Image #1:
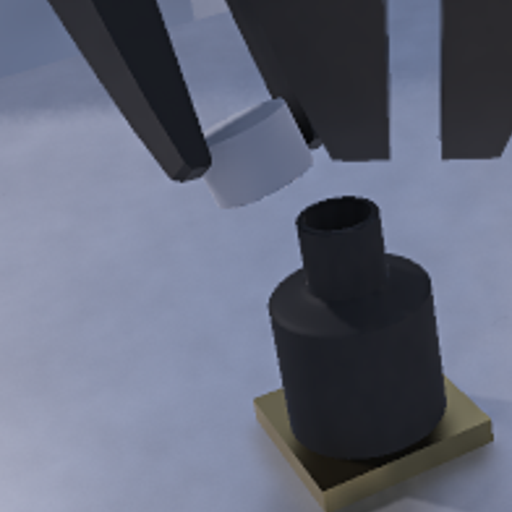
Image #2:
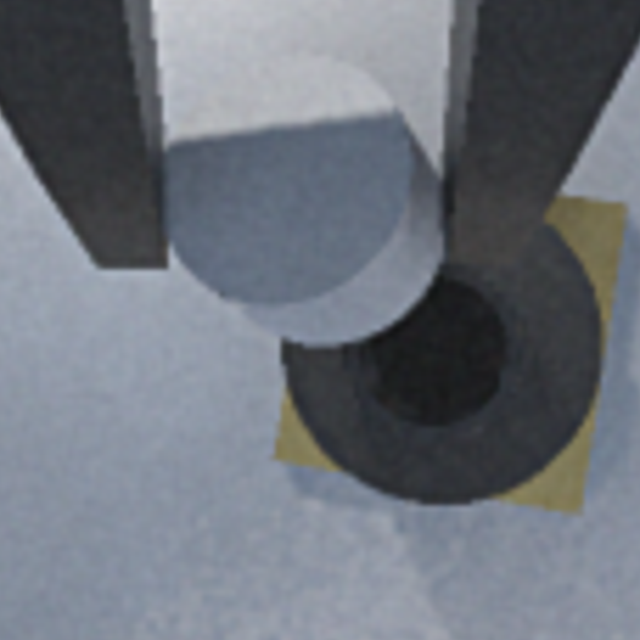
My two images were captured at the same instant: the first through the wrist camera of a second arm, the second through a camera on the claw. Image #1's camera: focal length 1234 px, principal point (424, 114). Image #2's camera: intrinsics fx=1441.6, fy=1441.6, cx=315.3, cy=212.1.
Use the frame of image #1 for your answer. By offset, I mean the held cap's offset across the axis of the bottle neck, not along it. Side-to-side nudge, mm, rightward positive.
16.3 mm

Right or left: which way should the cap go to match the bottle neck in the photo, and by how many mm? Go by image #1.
Right, 16.3 mm

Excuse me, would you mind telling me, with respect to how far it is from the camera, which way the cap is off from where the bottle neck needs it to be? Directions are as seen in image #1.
Too far from the camera

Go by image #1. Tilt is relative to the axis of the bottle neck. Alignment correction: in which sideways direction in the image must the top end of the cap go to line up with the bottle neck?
Right

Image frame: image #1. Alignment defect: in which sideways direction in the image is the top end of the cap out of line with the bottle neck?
Left

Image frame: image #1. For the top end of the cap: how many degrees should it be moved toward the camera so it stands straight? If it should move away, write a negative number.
+9°

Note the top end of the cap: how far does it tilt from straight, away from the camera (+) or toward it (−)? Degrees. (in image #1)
9°

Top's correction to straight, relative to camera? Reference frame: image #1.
9° toward the camera.
